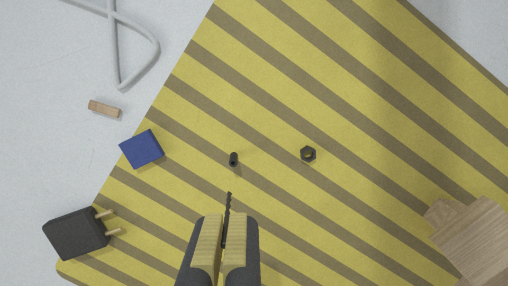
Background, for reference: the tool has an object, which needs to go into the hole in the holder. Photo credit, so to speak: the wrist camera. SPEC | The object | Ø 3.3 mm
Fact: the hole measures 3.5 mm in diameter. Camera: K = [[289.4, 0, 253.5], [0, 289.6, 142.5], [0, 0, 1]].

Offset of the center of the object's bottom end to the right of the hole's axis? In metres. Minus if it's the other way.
-0.0001
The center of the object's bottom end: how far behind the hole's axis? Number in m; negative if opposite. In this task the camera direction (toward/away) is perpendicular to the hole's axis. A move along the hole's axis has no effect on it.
0.0000
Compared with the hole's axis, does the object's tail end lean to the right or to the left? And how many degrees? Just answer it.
0°
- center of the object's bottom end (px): [229, 192]
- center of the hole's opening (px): [233, 163]
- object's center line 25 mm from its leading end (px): [227, 212]
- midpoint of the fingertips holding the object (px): [226, 228]
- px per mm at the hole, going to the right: 1.2
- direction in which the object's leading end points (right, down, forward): [-0.03, -0.26, 0.96]
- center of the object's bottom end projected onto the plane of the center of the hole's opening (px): [233, 163]
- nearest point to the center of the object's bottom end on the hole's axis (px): [229, 192]
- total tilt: 0°
